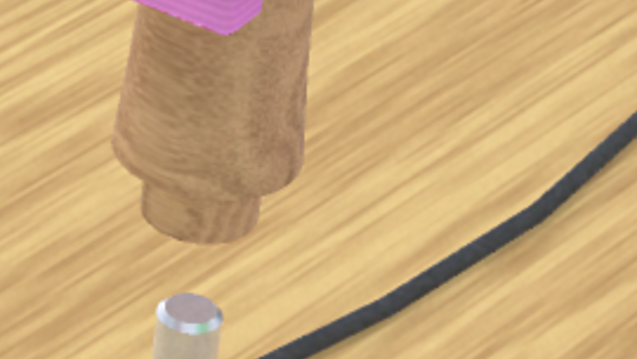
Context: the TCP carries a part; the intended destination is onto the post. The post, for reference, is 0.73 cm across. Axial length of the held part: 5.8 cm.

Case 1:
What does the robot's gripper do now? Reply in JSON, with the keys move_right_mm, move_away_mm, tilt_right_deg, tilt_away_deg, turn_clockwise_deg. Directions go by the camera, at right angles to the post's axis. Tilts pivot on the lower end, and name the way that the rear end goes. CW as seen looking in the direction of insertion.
{"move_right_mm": 0.4, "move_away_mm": -1.9, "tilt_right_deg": 0, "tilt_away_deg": -2, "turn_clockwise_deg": 0}
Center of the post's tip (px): x=190, y=308
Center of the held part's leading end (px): x=198, y=213
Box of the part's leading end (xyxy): [139, 181, 257, 246]
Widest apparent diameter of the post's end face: 53 px
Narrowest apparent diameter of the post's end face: 30 px
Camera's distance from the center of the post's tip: 42.1 cm
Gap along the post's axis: 11.2 mm
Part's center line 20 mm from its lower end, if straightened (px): x=217, y=56
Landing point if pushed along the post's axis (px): x=188, y=297
